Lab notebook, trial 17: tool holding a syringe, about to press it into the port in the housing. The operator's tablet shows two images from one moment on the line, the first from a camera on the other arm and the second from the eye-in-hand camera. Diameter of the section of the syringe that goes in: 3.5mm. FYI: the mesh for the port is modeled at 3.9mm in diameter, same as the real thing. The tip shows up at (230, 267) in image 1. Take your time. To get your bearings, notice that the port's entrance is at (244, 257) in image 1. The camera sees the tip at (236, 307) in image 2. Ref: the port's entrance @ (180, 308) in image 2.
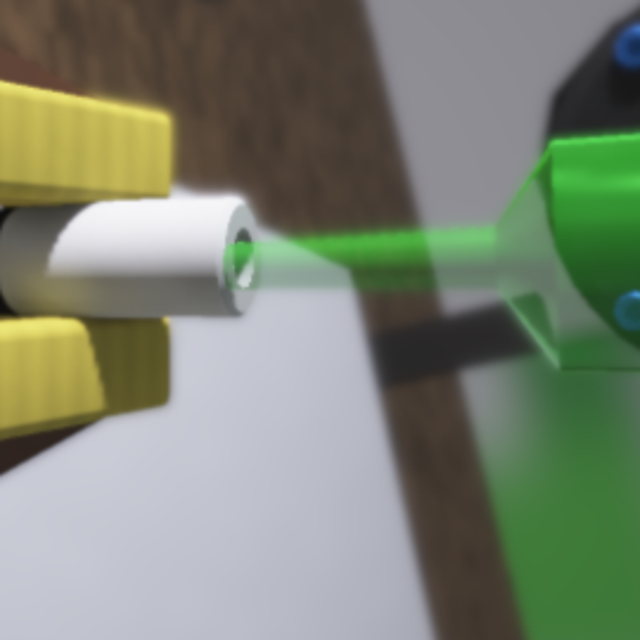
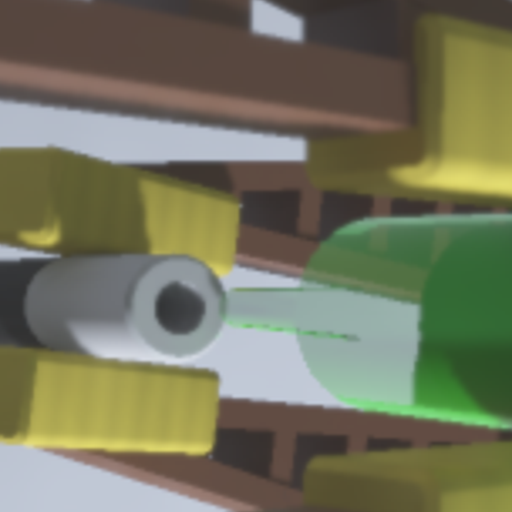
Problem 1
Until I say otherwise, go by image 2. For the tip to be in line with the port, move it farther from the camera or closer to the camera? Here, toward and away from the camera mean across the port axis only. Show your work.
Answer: Image 2: tip at (236, 307), port at (180, 308)
Image 1: tip at (230, 267), port at (244, 257)
Let g be the gap along the axis, d the offset away from image 2's camera, and s the offset downward in image 2
s ≈ -0.1 mm
In image 2 it looks 3.9 mm out along the axis: 0.47 g + 0.88 d = 3.9
In image 1 it looks -0.8 mm out along the axis: 0.94 g - 0.34 d - 0.04 s = -0.8
Solving: g = 0.6 mm, d = 4.1 mm
Final answer: Closer

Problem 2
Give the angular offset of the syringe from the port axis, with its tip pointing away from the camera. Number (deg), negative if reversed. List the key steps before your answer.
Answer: If it were straight, the syringe would be seen about 30° from end-on
It's seen about 29° from end-on
Its tail end leans 30 - 29 = 1° closer to the camera, so its tip points farther from the camera
Final answer: 1

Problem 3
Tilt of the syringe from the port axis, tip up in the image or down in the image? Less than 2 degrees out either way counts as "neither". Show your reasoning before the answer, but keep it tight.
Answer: Tip at (236, 307)
20 mm back along its center line: (395, 315)
If it were straight, that would be at (404, 310)
The difference has a component of 5.0 px down in the image
At about 15.61 px/mm, that's 5.0 / 15.61 = 0.3 mm
Its tail end leans asin(0.3 / 20) = 1° that way, so its tip points up in the image
Final answer: neither

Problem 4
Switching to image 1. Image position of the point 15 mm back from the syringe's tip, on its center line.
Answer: (489, 258)

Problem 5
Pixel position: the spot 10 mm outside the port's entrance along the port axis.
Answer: (399, 255)

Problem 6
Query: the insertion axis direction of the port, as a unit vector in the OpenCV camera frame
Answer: [-0.92, 0.01, 0.39]

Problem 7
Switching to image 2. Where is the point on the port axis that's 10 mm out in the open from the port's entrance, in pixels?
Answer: (256, 309)

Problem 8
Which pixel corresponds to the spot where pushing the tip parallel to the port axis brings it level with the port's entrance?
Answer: (232, 307)

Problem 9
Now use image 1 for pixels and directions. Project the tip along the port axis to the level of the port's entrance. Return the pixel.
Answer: (221, 267)

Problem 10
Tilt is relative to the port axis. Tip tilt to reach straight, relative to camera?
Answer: 2° away from the camera.

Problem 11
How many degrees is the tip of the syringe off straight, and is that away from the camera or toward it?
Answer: 2°, toward the camera
